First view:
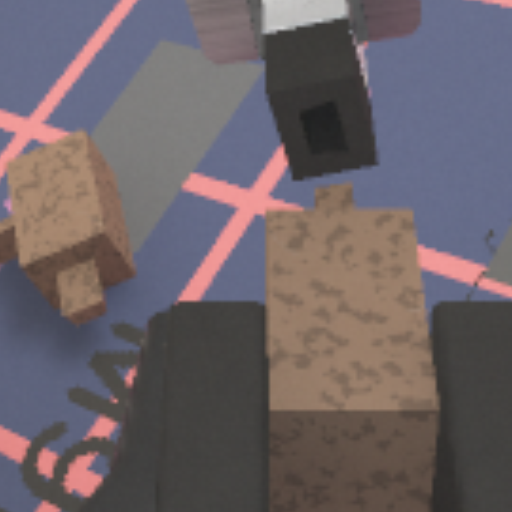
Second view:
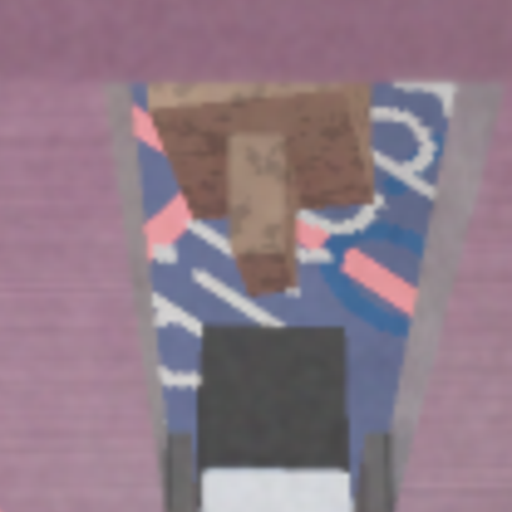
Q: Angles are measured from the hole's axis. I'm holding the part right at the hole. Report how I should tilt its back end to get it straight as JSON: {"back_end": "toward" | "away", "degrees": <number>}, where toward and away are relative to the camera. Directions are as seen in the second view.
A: {"back_end": "away", "degrees": 3}
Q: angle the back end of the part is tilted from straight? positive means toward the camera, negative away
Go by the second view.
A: +3°
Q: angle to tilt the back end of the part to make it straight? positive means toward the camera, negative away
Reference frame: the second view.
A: -3°
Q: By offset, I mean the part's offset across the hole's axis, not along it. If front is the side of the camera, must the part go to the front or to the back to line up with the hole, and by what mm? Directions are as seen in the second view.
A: To the front, 2 mm.
